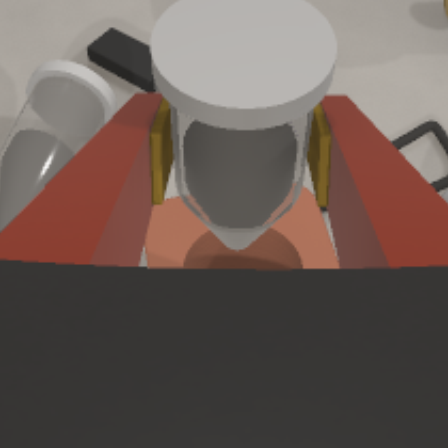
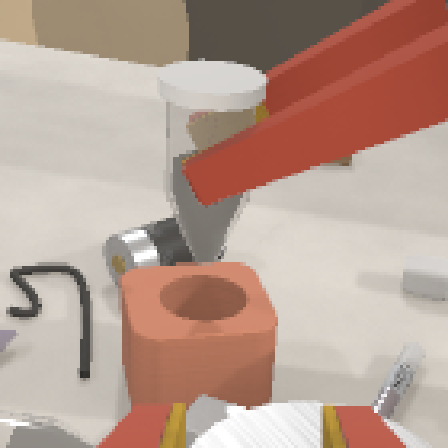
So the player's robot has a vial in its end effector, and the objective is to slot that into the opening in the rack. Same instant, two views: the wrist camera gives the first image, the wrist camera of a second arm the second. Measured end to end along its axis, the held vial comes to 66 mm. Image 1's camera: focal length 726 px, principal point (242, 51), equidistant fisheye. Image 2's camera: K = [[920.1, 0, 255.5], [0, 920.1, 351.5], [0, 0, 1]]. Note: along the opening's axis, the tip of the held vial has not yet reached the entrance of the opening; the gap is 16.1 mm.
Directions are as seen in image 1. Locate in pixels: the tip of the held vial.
(237, 238)

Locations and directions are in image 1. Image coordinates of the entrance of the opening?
(243, 270)

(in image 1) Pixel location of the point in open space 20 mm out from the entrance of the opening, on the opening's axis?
(244, 229)

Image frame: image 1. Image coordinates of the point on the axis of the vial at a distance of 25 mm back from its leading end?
(239, 177)

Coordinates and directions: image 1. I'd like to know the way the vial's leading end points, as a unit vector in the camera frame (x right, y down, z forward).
[-0.02, 0.74, 0.67]

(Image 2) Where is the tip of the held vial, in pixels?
(204, 260)

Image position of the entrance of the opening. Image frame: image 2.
(203, 297)

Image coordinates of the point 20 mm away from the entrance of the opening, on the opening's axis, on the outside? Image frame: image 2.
(205, 248)

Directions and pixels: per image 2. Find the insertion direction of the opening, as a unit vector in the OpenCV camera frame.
[-0.06, 0.83, 0.56]

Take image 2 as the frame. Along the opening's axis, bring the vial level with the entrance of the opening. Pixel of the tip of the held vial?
(203, 299)

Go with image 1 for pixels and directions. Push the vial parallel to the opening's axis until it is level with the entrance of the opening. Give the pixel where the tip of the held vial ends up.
(236, 270)

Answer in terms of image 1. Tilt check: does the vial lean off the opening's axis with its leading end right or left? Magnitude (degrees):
left, 1 degree

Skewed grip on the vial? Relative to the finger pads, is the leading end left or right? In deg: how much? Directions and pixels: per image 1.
left, 1 degree

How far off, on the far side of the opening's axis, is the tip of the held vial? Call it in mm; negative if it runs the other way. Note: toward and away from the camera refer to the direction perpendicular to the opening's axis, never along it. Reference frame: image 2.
-2

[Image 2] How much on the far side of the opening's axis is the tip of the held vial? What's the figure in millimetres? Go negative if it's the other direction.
-2
